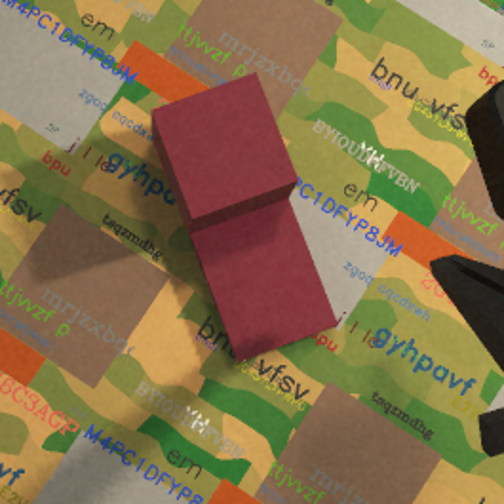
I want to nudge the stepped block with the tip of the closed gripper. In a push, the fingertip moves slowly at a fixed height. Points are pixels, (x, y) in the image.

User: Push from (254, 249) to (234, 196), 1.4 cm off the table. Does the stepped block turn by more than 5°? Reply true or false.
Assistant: false
